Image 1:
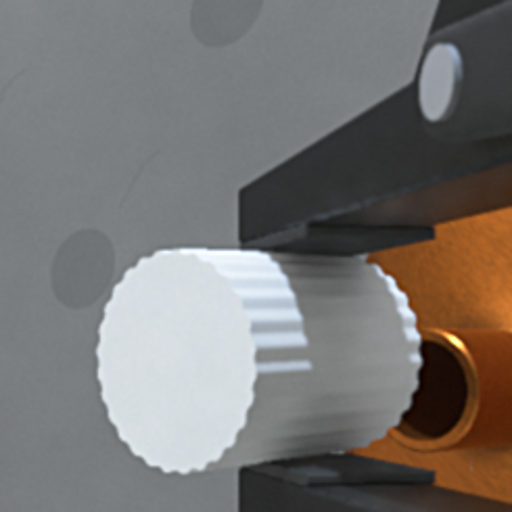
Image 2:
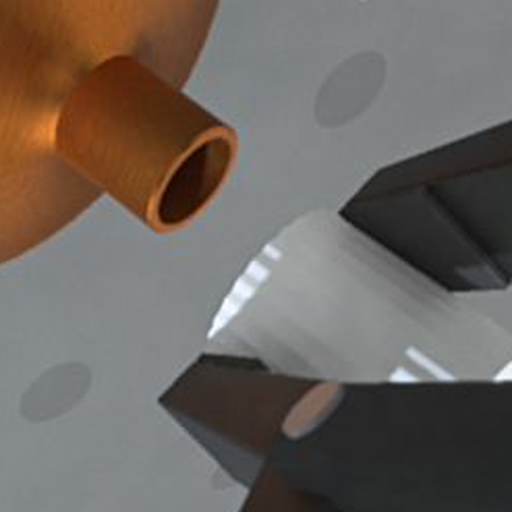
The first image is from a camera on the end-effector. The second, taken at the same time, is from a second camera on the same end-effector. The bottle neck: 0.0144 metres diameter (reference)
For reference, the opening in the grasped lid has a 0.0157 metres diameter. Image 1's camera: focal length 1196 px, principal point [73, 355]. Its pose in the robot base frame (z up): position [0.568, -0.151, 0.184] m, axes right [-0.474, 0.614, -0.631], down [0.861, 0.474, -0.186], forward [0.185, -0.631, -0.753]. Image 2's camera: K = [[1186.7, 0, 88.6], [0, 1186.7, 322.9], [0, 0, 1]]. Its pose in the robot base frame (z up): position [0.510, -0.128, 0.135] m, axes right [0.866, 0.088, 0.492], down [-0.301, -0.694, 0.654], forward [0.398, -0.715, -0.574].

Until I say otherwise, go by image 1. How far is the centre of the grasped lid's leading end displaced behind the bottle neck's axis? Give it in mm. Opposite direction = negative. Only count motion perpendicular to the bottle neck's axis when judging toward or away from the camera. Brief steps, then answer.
Image 1: leading end at [336, 352], bottle neck at [422, 390]
Image 2: leading end at [270, 291], bottle neck at [194, 182]
Let g be the gap along the axis, d the offset away from image 1's camera, and s the offset downward in image 1
s ≈ -4.3 mm
In image 1 it looks 8.7 mm out along the axis: 0.55 g + 0.83 d + 0.02 s = 8.7
In image 2 it looks 13.6 mm out along the axis: 0.91 g + 0.41 d + 0.11 s = 13.6
Solving: g = 15.2 mm, d = 0.5 mm
Final answer: 0.5

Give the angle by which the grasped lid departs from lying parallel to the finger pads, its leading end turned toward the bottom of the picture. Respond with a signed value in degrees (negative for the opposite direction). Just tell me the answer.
-2

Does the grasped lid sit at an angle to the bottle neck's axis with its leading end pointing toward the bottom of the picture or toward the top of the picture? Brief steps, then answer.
Leading end at [336, 352]
20 mm back along its center line: [207, 359]
If it were straight, that would be at [206, 352]
The difference has a component of 7.3 px toward the bottom of the picture
At about 10.39 px/mm, that's 7.3 / 10.39 = 0.7 mm
Its rear end leans asin(0.7 / 20) = 2° that way, so its leading end points toward the top of the picture
Final answer: up
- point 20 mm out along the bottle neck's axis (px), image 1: [311, 393]
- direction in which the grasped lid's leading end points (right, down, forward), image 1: [0.76, -0.03, 0.64]
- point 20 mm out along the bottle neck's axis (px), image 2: [331, 287]
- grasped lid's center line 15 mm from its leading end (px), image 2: [384, 375]
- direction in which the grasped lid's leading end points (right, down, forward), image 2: [-0.71, -0.58, 0.41]
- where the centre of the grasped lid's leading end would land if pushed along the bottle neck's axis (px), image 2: [169, 210]
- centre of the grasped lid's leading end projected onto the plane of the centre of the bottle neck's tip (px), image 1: [419, 352]
